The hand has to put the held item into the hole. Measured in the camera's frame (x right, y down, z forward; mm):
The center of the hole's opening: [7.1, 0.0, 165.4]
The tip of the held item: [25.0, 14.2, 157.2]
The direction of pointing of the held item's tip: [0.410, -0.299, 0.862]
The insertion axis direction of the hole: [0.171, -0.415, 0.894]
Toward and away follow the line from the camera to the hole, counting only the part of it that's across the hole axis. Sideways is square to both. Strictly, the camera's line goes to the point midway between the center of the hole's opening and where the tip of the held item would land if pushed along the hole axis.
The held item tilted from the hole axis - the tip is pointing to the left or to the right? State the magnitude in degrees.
15 degrees right

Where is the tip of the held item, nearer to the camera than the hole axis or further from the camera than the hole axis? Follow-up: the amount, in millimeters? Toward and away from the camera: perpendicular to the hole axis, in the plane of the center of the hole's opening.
7.1 mm further

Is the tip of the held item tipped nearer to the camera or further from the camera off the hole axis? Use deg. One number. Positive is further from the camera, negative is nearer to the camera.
4

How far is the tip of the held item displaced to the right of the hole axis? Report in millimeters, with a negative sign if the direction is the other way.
20.9
